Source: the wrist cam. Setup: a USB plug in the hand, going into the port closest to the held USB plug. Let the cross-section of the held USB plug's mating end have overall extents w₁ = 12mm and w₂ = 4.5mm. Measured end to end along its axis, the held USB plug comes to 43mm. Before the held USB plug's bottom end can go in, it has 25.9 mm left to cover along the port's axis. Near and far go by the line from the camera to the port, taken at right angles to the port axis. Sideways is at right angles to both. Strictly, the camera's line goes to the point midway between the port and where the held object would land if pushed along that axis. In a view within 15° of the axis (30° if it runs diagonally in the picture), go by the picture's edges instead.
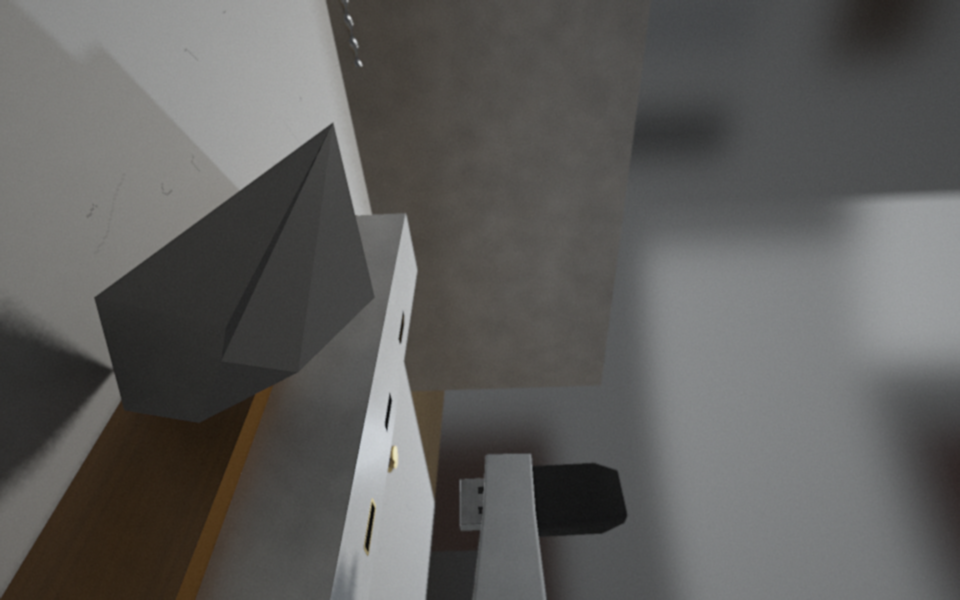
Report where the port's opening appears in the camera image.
(370, 526)

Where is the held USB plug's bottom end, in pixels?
(460, 504)

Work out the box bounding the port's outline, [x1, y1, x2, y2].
[364, 500, 375, 552]

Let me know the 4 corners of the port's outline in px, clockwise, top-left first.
(371, 500), (375, 508), (368, 552), (364, 546)

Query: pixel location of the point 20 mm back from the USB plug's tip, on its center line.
(535, 500)

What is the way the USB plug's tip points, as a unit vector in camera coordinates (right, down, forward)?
[-1.00, 0.05, 0.00]

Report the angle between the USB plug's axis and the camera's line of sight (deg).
86

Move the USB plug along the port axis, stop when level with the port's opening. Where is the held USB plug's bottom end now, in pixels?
(363, 506)

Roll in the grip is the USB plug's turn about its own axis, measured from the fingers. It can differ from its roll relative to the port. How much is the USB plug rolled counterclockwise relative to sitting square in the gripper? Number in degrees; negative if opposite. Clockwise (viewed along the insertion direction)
21

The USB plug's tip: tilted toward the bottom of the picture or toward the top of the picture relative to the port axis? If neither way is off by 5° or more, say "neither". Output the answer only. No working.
neither

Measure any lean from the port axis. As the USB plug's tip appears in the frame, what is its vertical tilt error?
Tip tilted down

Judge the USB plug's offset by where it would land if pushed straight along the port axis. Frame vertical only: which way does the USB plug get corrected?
Toward the bottom

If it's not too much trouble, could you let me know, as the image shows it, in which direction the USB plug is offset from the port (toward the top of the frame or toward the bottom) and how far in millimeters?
Toward the top of the frame, 5 mm

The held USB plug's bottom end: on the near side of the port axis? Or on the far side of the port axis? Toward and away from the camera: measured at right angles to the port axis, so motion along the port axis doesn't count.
near side

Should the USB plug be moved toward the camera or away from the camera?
away from the camera

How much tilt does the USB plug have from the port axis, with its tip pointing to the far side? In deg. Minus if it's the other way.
-1

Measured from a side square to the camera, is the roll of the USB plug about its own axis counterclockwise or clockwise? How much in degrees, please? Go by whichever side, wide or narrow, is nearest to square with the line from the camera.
22° clockwise
